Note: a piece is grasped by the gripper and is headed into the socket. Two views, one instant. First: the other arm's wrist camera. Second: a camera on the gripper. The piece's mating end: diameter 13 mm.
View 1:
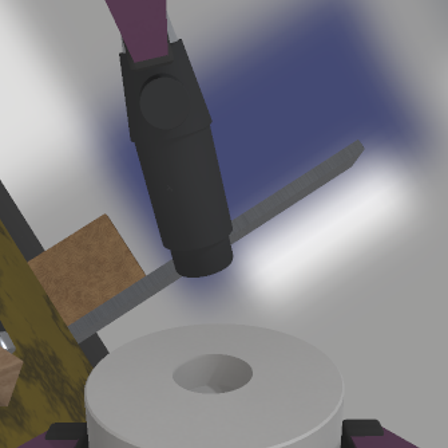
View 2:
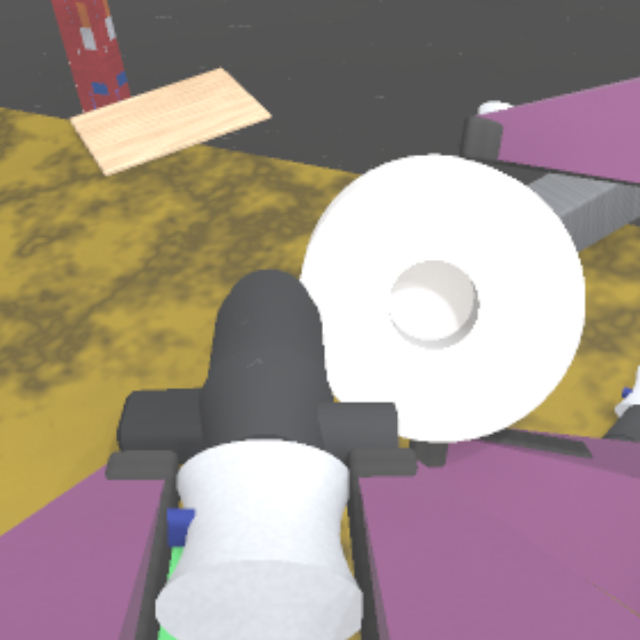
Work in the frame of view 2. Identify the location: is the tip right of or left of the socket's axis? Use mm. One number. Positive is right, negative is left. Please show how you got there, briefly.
Tip at (269, 307), socket at (433, 305)
Gap along the axis ≈ 12.2 mm
Pushed straight in, it lands at (274, 292)
Its miss has a component of 159.4 px left
Scale that way ≈ 6.16 px/mm
Offset = 159.4 / 6.16 = 25.9 mm
Answer: -25.9
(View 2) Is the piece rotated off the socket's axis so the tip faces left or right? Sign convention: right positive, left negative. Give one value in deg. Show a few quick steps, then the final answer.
Tip at (269, 307)
50 mm back along its center line: (264, 508)
If it were straight, that would be at (234, 410)
The difference has a component of 28.6 px right
At about 9.81 px/mm, that's 28.6 / 9.81 = 2.9 mm
Its back end leans asin(2.9 / 50) = 3° that way, so its tip points left
Answer: -3
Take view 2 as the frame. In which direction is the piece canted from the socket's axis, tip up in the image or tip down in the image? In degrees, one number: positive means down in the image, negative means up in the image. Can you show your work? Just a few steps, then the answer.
Tip at (269, 307)
50 mm back along its center line: (264, 508)
If it were straight, that would be at (234, 410)
The difference has a component of 102.7 px down in the image
At about 9.57 px/mm, that's 102.7 / 9.57 = 10.7 mm
Its back end leans asin(10.7 / 50) = 12° that way, so its tip points up in the image
Answer: -12
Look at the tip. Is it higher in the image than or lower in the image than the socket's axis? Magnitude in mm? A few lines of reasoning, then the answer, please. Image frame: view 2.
Tip at (269, 307), socket at (433, 305)
Gap along the axis ≈ 12.2 mm
Pushed straight in, it lands at (274, 292)
Its miss has a component of 12.1 px up in the image
Scale that way ≈ 6.07 px/mm
Offset = 12.1 / 6.07 = 2.0 mm
Answer: higher, 2.0 mm
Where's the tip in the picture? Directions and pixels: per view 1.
(205, 264)
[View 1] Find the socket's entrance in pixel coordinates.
(212, 372)
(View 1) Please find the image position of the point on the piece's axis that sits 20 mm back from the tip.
(183, 177)
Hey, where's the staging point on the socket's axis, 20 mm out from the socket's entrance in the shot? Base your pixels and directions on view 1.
(211, 269)
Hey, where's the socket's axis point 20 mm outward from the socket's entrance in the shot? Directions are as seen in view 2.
(447, 333)
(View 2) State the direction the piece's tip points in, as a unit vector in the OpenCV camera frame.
[-0.03, -0.29, 0.96]
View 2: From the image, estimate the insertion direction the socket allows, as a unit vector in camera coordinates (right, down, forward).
[0.03, -0.08, 1.00]
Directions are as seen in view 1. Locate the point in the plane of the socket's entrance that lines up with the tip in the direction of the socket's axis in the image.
(206, 316)
